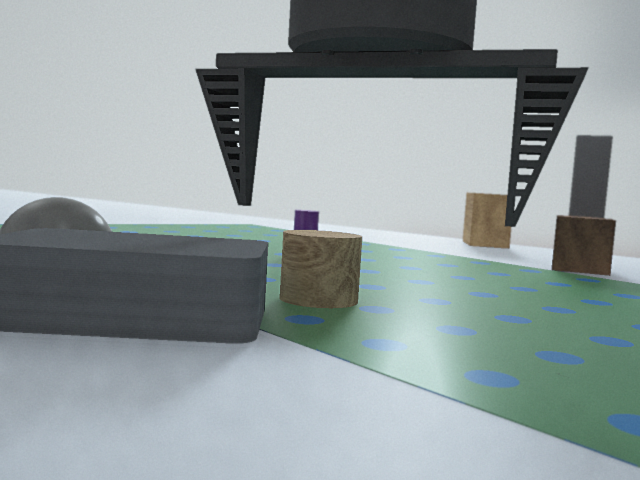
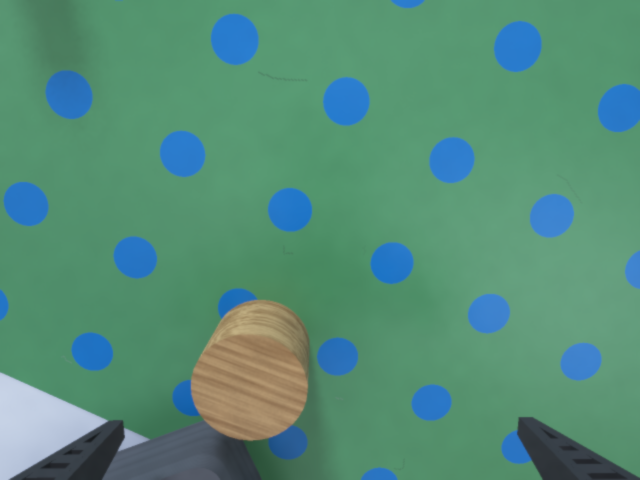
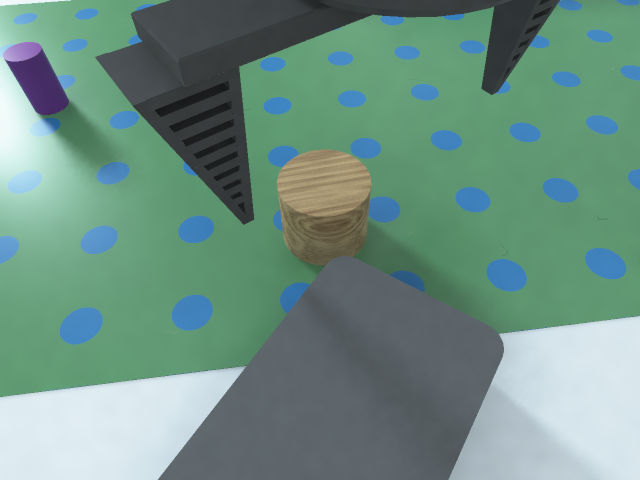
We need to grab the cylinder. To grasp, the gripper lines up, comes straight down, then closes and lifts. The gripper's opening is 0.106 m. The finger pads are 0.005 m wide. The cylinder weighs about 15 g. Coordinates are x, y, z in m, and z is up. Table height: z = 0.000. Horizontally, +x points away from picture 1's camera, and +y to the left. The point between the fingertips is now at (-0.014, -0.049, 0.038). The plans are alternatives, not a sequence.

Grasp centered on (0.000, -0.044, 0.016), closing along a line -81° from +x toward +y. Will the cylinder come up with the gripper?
Yes

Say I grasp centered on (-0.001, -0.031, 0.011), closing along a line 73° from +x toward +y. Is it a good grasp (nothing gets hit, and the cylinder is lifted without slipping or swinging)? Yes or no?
Yes

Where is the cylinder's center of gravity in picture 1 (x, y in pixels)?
(320, 266)

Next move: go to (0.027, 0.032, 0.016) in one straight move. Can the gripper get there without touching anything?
No.

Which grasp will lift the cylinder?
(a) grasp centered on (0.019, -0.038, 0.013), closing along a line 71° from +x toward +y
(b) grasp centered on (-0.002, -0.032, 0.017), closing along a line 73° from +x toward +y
(b)

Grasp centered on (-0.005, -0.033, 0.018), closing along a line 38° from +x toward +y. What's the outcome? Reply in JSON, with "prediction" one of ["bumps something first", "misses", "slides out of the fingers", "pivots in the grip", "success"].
{"prediction": "success"}

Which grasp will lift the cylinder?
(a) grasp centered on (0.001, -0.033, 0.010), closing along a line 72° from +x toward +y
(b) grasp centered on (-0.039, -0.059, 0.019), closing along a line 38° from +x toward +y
(a)

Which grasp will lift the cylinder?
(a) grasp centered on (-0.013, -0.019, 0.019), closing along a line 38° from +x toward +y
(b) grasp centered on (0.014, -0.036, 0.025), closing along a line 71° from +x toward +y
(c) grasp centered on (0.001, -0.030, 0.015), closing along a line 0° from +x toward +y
(c)
